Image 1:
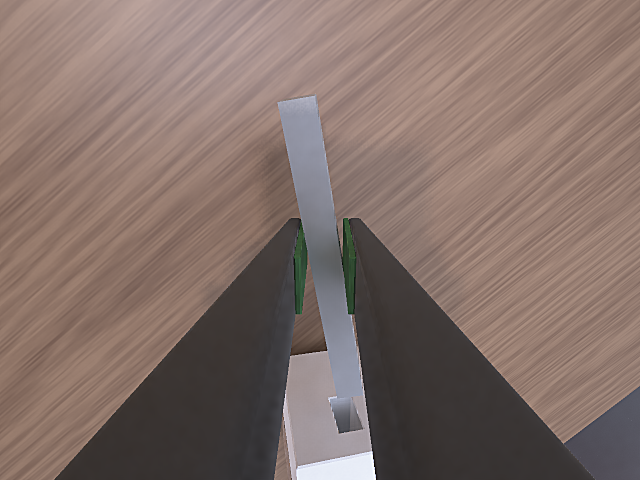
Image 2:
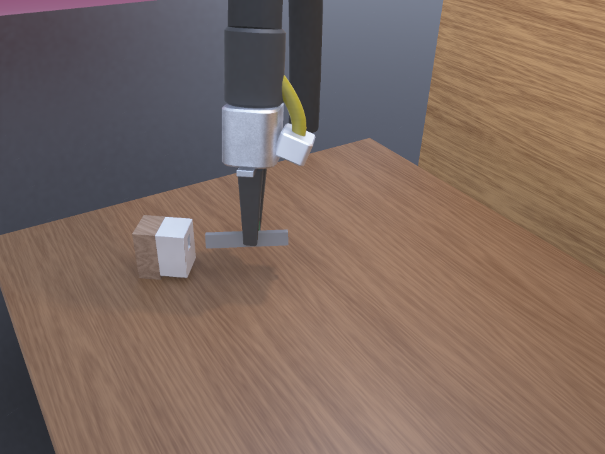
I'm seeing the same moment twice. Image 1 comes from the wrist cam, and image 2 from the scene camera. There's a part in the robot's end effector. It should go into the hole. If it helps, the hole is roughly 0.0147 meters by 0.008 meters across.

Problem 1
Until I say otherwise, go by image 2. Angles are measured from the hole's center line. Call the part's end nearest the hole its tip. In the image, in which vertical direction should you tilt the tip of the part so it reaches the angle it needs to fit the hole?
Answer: Up
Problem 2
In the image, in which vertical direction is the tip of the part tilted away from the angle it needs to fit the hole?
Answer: Down
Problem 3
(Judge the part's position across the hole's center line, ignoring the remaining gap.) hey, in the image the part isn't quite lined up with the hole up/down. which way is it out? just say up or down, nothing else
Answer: up
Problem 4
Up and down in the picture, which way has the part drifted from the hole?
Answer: Up
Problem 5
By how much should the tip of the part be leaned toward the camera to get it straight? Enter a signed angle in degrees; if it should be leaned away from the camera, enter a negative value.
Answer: -7.2°
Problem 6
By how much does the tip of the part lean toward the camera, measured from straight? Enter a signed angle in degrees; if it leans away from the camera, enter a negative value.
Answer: 7.2°
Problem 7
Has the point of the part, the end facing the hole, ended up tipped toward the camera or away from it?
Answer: Toward the camera
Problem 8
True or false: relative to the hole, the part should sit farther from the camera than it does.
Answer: True
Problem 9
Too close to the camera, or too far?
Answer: Too close.
